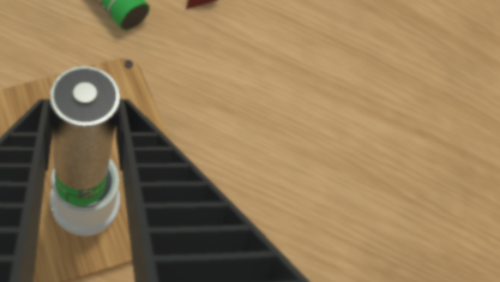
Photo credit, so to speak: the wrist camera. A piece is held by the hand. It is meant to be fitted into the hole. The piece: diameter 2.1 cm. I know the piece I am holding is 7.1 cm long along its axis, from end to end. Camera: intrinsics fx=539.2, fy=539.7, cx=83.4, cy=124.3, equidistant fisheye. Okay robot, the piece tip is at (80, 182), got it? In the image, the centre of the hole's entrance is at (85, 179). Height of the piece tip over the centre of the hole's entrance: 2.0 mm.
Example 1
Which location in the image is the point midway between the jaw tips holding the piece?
(83, 117)

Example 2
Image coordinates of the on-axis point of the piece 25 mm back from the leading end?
(81, 157)

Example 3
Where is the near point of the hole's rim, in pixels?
(85, 204)

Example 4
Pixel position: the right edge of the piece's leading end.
(105, 182)

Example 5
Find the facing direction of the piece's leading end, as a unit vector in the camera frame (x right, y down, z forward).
[-0.03, 0.47, 0.88]

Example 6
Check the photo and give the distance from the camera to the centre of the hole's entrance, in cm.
22.7 cm

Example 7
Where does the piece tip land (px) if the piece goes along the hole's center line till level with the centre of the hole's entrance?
(80, 184)

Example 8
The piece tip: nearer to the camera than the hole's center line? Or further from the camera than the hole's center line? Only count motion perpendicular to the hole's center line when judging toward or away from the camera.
nearer

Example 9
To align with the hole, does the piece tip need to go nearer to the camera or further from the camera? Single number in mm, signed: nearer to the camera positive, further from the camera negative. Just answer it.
-2

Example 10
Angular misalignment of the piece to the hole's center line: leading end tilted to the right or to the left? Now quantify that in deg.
left, 1.5°

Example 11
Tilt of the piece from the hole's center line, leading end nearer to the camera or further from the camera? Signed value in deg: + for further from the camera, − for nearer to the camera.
-2.0
